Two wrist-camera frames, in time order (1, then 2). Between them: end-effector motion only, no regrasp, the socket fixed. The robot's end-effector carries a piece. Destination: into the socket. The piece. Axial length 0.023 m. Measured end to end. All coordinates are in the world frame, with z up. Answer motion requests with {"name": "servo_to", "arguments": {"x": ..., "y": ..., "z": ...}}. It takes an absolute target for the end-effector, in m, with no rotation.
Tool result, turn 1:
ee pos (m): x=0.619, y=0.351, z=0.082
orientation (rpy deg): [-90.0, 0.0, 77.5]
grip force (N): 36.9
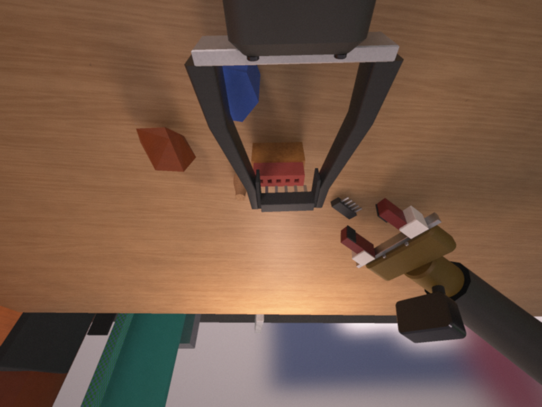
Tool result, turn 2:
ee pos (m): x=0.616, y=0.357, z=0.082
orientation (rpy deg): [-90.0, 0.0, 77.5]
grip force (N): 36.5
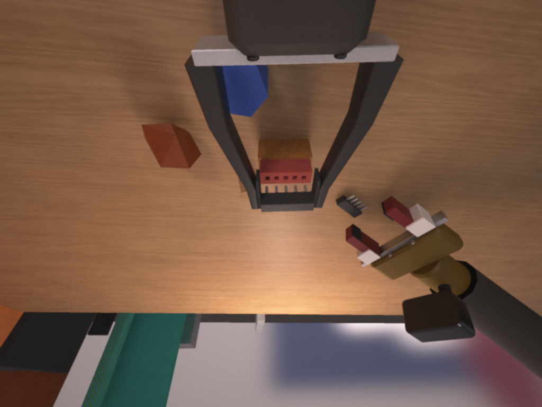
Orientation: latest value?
[-90.0, 0.0, 77.5]
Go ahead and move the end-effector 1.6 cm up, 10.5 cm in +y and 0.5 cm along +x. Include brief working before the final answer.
Now at x=0.616, y=0.357, z=0.082
Move by x=0.005, y=0.105, z=0.016
x: 0.616 + 0.005 = 0.621
y: 0.357 + 0.105 = 0.462
z: 0.082 + 0.016 = 0.098
Final answer: {"name": "servo_to", "arguments": {"x": 0.621, "y": 0.462, "z": 0.098}}
